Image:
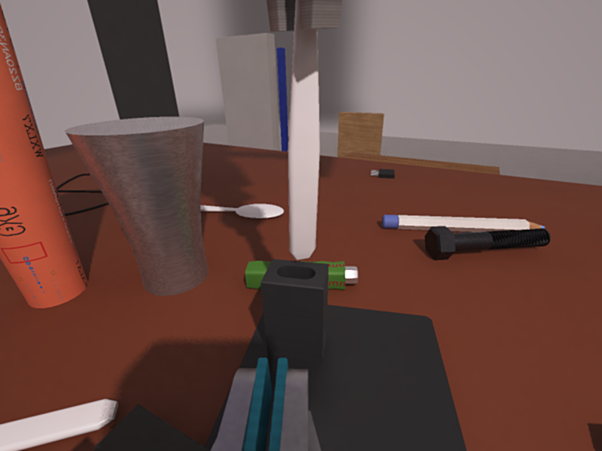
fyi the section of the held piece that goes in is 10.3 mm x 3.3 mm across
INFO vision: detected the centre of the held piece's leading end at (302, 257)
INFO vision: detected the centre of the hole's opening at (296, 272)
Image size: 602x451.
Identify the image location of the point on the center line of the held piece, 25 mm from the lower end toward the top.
(303, 200)
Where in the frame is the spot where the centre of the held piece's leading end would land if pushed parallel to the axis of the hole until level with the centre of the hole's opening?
(302, 262)
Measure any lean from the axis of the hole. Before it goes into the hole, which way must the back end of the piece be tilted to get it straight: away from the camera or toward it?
The back end must be tilted 6° away from the camera.
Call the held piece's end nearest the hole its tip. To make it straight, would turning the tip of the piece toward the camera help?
Yes
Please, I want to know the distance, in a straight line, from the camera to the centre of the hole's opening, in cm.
11.5 cm
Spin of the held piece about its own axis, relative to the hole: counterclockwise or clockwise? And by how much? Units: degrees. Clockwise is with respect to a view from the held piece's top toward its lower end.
28 degrees counterclockwise
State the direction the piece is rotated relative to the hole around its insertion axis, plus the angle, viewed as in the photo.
counterclockwise, 28°
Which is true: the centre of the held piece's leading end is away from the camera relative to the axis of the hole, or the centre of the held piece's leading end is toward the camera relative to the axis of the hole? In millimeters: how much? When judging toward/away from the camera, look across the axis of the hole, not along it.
6.4 mm away
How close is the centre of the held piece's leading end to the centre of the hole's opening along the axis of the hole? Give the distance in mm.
2.5 mm
